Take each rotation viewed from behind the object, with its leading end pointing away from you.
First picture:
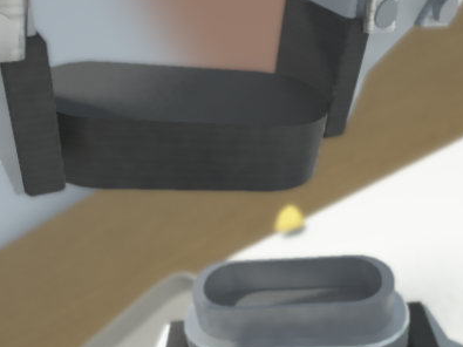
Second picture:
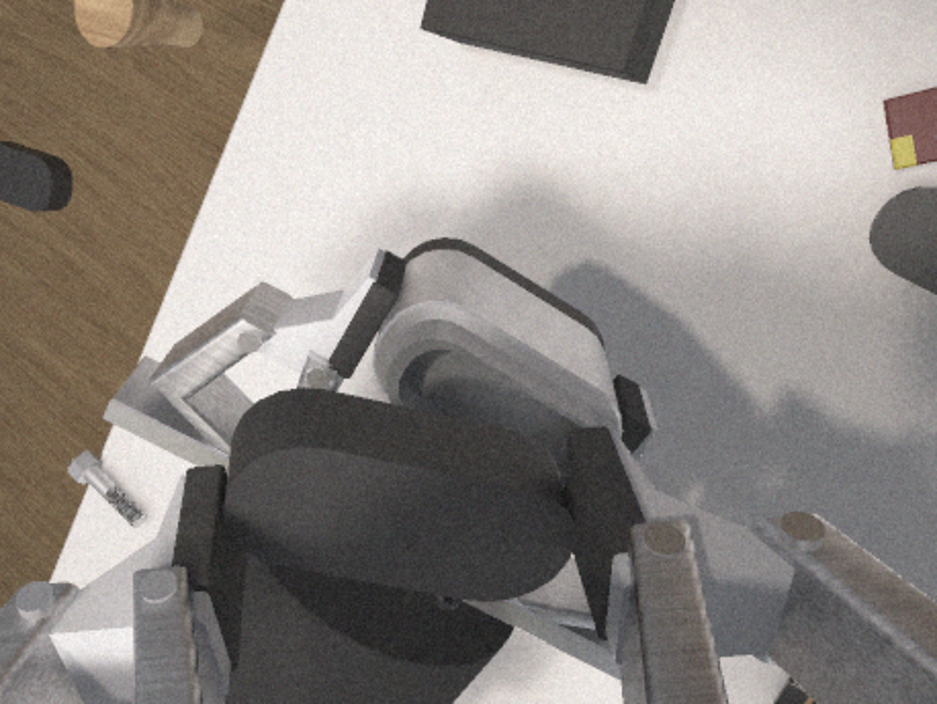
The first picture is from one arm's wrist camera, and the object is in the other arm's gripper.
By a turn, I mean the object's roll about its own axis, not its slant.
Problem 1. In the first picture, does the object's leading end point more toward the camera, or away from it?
Away
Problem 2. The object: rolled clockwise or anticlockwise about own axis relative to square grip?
Clockwise
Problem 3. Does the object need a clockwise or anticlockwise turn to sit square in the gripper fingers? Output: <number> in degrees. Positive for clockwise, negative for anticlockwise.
-23
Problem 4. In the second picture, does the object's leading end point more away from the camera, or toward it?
Away
